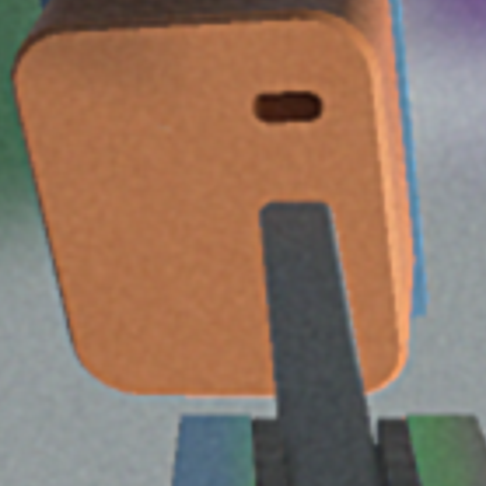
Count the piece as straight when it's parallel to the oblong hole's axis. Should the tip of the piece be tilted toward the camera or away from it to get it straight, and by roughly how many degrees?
Toward the camera, 4°
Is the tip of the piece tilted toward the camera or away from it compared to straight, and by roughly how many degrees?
Away from the camera, 4°
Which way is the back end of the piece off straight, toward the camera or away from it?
Toward the camera, by 4°.
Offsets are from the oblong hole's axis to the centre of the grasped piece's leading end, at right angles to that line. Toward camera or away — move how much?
3.5 mm toward the camera.
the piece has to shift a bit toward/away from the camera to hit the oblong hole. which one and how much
toward, 3.5 mm
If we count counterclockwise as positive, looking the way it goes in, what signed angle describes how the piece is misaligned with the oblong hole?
-9°
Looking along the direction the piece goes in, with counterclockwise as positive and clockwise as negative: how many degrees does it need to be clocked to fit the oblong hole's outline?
9°
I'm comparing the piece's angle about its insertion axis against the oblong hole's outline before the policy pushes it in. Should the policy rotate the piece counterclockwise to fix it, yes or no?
Yes.
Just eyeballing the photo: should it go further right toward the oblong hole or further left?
It should go further left.
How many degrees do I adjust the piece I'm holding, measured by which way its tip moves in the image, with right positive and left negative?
10°
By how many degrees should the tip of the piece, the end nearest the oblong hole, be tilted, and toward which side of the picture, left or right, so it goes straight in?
10° to the right
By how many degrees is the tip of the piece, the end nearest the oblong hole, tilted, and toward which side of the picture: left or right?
10° to the left
